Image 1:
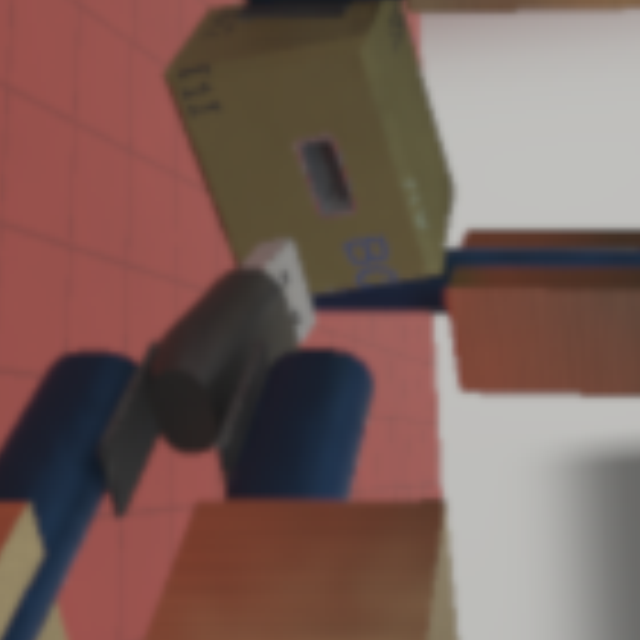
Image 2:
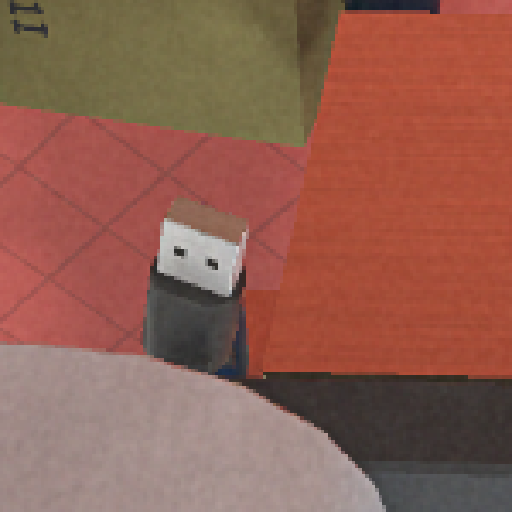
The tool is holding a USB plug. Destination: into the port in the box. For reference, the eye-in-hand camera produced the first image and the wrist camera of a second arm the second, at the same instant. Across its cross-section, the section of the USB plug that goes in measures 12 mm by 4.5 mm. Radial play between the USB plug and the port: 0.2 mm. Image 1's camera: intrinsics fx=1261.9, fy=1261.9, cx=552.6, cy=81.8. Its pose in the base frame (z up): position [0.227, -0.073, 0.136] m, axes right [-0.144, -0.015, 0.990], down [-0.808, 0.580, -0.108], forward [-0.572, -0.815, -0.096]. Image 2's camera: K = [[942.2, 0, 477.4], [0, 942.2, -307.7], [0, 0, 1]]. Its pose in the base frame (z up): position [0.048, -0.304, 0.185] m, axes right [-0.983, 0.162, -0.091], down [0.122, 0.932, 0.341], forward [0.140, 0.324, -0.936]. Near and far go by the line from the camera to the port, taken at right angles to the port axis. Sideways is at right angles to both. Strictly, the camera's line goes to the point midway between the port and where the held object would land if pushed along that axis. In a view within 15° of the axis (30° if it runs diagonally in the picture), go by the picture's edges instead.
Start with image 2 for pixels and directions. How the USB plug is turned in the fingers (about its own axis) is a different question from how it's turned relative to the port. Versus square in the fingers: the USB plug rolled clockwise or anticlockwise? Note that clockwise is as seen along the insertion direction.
anticlockwise

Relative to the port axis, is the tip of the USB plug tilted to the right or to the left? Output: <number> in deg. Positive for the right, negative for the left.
10

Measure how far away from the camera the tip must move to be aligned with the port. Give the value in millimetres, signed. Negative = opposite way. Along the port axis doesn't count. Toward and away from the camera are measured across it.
0

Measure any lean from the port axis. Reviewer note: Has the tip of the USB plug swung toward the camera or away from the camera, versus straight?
The tip has swung 9° toward the camera.

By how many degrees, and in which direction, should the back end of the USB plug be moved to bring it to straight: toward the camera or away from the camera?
9°, toward the camera

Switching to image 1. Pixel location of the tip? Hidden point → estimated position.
(288, 283)

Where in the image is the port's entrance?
(326, 177)

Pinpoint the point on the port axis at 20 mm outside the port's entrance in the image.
(299, 250)

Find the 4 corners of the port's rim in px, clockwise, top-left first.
(298, 143), (330, 138), (354, 209), (322, 215)

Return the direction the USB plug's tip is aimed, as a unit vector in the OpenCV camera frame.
[0.11, -0.23, 0.97]

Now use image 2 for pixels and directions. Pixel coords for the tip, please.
(207, 219)

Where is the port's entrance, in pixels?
(190, 69)

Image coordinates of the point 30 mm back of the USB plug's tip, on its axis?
(187, 343)

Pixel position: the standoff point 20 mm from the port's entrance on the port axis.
(202, 180)

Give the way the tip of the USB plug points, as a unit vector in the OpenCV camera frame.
[0.22, -0.89, -0.39]

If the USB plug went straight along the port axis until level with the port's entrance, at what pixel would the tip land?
(191, 70)

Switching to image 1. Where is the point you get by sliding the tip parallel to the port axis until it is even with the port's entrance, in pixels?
(327, 177)
